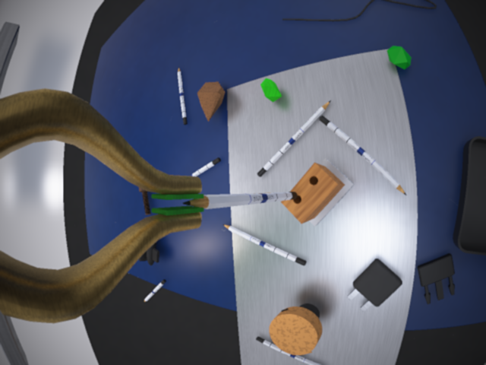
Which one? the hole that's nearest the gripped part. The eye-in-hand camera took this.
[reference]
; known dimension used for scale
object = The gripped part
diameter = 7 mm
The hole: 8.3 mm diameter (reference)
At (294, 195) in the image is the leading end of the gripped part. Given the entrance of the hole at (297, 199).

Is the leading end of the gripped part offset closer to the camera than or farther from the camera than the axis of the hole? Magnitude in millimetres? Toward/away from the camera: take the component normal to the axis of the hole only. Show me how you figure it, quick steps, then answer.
Leading end at (294, 195), hole at (297, 199)
Gap along the axis ≈ 6.3 mm
Pushed straight in, it lands at (296, 195)
Its miss has a component of 0.3 px farther from the camera
Scale that way ≈ 0.99 px/mm
Offset = 0.3 / 0.99 = 0.3 mm
Answer: 0.3 mm farther
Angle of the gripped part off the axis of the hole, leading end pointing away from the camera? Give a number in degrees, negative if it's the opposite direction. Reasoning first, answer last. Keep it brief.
If it were straight, the gripped part would be seen about 21° from end-on
It's seen about 21° from end-on
Its rear end leans 21 - 21 = 0°
Answer: 0
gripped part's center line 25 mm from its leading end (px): (283, 196)
